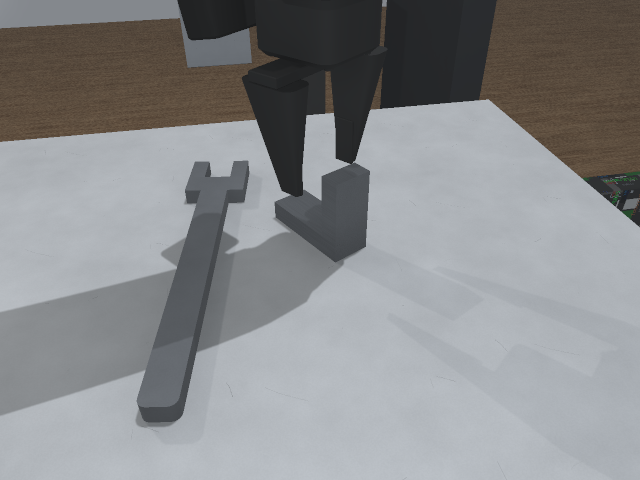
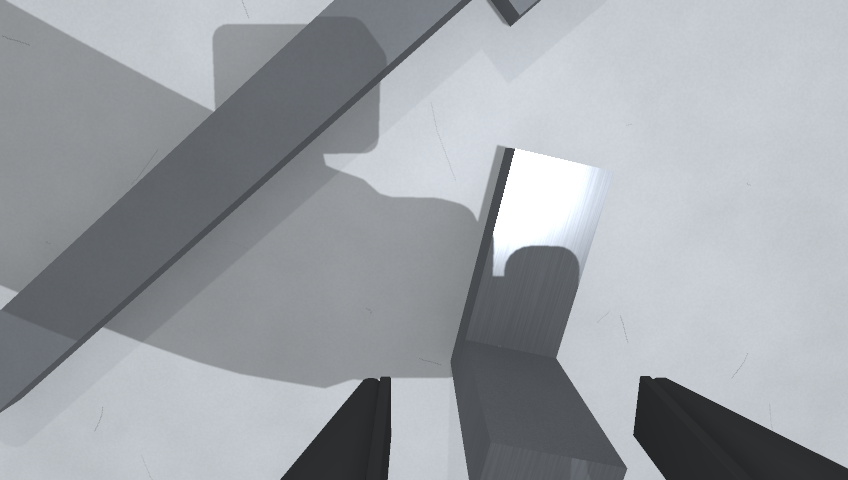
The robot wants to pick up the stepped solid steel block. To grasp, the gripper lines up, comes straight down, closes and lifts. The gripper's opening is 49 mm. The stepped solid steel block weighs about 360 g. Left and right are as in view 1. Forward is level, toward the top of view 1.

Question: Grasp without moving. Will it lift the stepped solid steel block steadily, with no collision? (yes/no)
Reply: no
